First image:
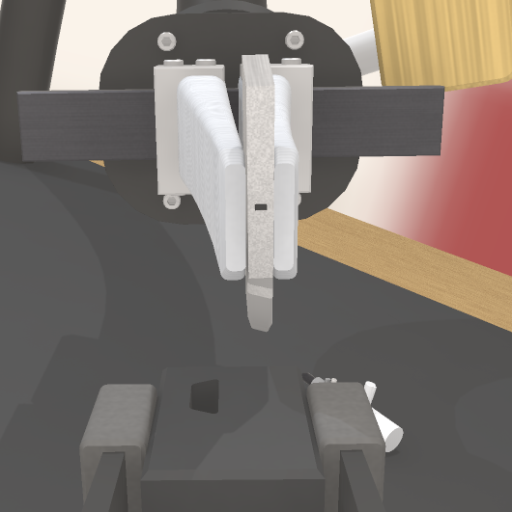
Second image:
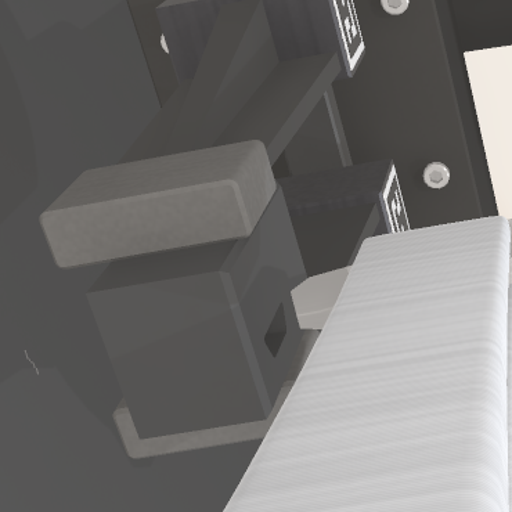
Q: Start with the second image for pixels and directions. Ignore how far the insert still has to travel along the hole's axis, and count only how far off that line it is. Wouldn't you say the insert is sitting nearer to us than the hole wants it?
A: Yes
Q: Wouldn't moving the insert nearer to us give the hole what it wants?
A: No
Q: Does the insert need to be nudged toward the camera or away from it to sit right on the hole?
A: Away from it
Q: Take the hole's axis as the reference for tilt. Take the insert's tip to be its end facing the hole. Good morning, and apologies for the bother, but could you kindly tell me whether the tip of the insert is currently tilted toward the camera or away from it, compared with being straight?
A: Toward
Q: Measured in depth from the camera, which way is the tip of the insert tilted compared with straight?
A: Toward the camera
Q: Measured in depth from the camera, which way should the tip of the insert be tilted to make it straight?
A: Away from the camera
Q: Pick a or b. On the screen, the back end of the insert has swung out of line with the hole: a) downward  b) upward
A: b
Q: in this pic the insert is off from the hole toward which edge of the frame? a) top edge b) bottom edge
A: a
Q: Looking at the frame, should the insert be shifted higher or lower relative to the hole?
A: Lower
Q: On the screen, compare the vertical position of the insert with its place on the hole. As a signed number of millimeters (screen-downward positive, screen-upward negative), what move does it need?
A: +1.9 mm
